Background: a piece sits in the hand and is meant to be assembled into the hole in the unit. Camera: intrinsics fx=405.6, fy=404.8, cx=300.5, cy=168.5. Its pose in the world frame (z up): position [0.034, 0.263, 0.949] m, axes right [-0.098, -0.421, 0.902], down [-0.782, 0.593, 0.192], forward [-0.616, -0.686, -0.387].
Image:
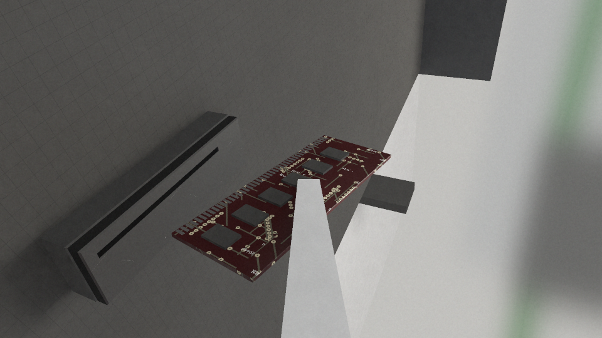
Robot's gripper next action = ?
Tilt the piece's back end 7° up in the image and 7° farther from the camera, pivoting on its leading end. Twist it 7° counterclockwise, as seen from its back end. Move the piece 19 mm down in the image and 28 mm farther from the camera. Then slide it straight in.

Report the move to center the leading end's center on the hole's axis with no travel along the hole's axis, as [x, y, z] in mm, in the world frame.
[-33.4, -4.5, 0.0]

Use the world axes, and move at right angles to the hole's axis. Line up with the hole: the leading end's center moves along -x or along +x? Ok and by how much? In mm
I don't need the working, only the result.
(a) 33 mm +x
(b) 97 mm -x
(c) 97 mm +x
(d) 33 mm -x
d
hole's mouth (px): [167, 194]
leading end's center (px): [262, 176]
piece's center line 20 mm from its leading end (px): [301, 191]
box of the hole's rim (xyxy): [99, 147, 217, 256]
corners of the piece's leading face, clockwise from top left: [176, 229], [321, 136], [321, 139], [177, 233]
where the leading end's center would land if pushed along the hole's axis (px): [140, 148]
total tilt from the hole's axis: 10°
